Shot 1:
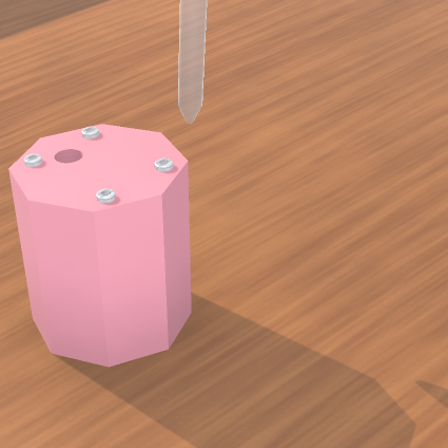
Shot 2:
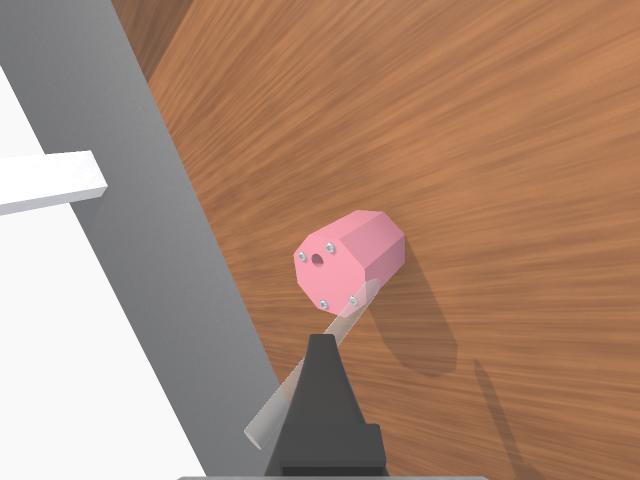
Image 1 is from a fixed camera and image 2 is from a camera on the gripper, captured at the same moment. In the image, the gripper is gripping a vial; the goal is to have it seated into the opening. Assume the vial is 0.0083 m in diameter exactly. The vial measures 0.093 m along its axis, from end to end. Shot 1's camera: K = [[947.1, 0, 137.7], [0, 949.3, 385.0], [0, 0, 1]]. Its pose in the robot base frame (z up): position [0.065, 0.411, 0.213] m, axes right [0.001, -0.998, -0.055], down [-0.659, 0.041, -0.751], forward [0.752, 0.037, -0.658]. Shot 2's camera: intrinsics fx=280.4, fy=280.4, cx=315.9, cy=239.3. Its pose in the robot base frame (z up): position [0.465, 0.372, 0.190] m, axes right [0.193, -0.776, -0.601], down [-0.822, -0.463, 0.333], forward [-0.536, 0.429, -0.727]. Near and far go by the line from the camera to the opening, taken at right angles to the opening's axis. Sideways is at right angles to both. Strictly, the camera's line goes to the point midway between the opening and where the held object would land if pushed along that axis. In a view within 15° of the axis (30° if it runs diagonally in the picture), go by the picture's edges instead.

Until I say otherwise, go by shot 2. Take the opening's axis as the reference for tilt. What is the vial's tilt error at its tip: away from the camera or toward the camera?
The tip is off by 8° toward the camera.
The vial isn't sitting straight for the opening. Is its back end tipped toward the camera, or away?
Away
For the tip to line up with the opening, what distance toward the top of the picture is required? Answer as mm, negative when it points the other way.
31
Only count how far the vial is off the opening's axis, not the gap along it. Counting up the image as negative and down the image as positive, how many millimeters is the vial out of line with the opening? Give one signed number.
+31 mm
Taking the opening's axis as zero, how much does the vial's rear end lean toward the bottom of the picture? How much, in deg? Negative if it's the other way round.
7
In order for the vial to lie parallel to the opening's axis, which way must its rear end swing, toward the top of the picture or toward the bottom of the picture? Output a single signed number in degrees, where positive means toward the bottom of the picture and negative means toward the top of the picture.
-7
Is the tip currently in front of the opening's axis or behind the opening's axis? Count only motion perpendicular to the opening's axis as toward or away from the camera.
In front
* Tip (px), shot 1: [189, 122]
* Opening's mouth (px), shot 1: [68, 156]
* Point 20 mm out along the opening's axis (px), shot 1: [62, 99]
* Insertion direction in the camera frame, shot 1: [0.06, 0.75, 0.66]
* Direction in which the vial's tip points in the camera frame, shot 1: [0.01, 0.62, 0.78]
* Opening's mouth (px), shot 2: [317, 260]
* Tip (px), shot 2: [377, 279]
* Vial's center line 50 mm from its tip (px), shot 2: [325, 346]
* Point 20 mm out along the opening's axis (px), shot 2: [297, 273]
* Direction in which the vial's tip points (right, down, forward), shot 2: [0.59, -0.49, 0.63]
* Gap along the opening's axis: 3 mm
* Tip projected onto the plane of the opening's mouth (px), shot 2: [380, 277]
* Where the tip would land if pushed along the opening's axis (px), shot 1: [189, 130]
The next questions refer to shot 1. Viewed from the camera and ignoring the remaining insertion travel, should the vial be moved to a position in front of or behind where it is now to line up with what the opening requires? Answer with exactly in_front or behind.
in_front
